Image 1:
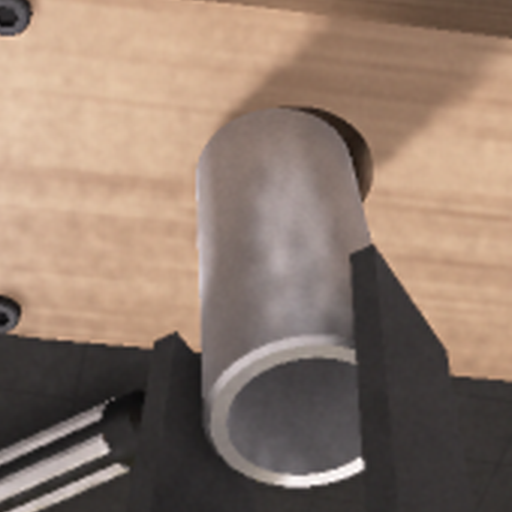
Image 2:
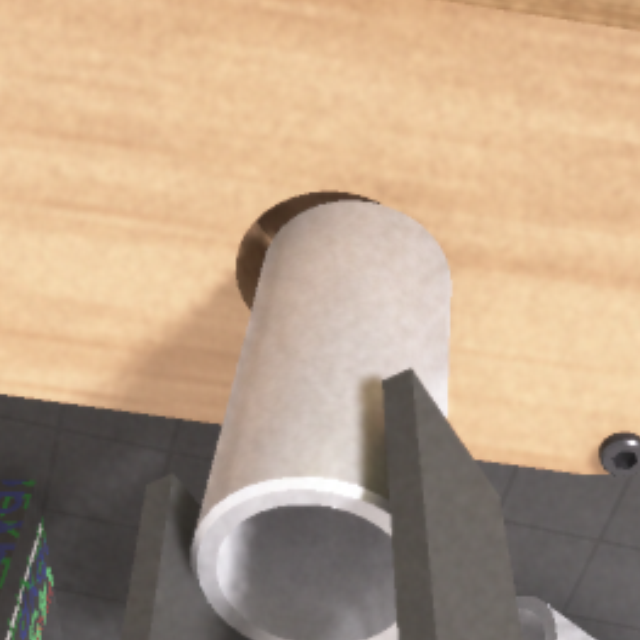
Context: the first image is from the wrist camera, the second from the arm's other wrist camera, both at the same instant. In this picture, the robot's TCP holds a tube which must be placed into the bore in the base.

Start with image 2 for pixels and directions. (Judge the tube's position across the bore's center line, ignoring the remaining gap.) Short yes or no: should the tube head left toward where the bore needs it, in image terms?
Yes

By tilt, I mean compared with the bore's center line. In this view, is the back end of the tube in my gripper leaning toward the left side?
Yes

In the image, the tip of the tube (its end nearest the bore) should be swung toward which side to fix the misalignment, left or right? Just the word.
left
